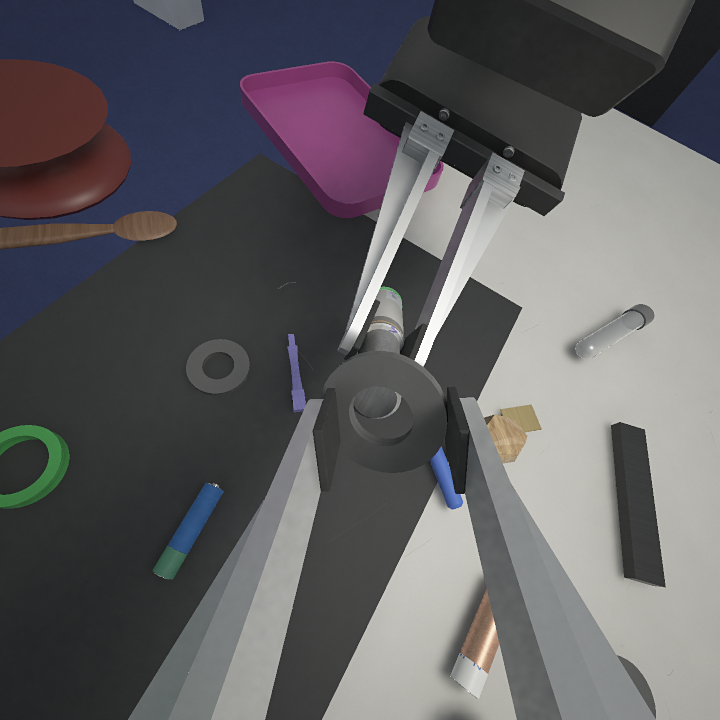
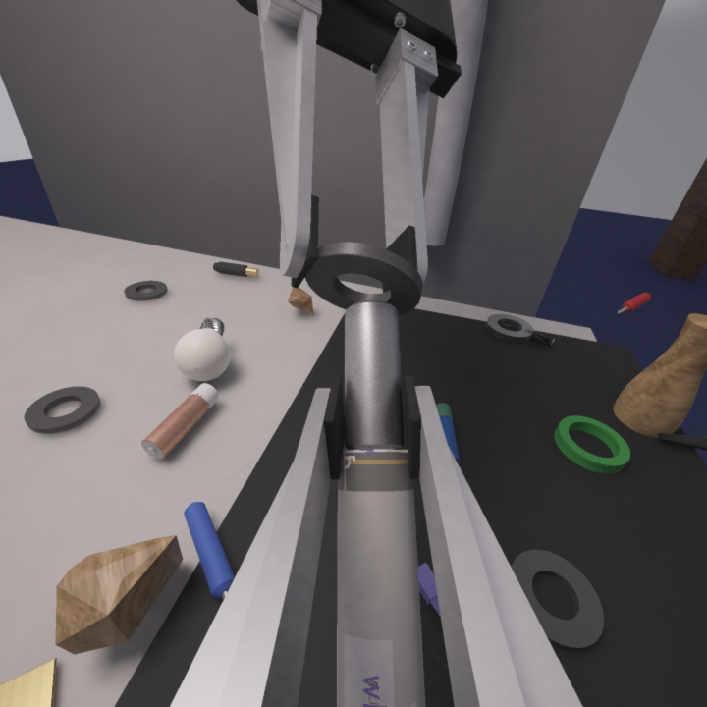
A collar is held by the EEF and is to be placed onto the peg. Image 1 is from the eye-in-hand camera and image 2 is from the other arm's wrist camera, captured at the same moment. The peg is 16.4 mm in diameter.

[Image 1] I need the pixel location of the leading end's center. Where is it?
(383, 410)
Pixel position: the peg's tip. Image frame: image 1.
(374, 398)
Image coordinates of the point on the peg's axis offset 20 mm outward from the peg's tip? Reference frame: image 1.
(370, 438)
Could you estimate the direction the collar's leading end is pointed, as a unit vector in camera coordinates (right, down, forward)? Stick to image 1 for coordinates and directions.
[0.30, -0.33, 0.89]
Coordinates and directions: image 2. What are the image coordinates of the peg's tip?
(371, 309)
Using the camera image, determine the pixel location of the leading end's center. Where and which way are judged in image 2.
(361, 290)
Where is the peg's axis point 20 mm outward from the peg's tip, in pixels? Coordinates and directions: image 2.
(369, 253)
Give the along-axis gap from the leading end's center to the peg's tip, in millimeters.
6.3 mm
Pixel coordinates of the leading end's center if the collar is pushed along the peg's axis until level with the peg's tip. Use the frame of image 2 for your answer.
(361, 308)
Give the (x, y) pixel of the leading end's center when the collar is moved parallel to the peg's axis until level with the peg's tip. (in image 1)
(384, 399)
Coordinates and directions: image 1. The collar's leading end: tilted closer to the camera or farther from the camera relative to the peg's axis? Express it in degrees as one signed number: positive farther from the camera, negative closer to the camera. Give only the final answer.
4
